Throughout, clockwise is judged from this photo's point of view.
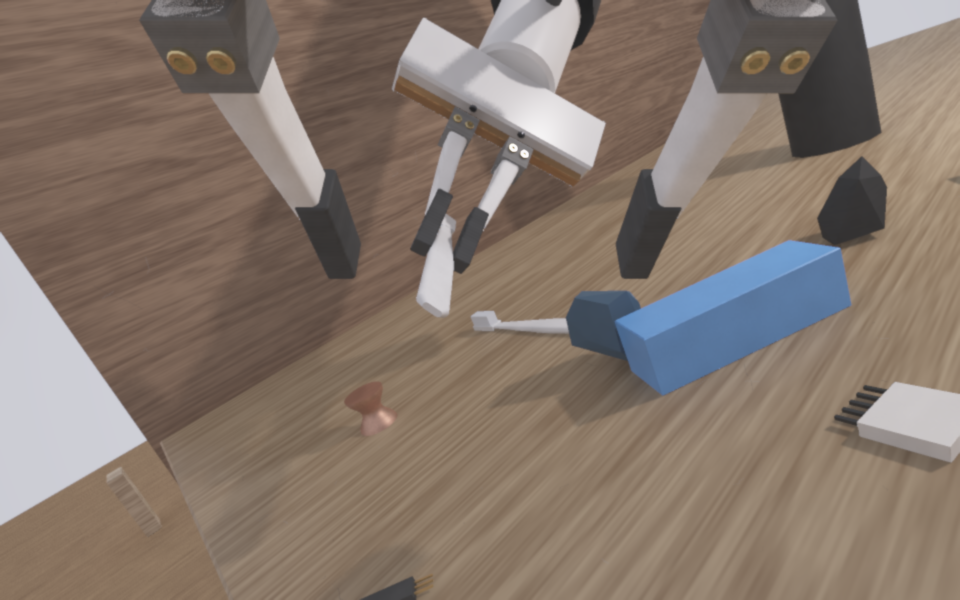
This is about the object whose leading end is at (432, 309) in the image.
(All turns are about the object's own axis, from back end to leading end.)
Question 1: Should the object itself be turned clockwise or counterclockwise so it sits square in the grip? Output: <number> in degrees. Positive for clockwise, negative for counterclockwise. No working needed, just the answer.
-10
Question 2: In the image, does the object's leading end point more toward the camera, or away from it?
Toward
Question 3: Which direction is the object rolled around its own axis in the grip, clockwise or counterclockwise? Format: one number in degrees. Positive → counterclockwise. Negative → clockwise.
-10
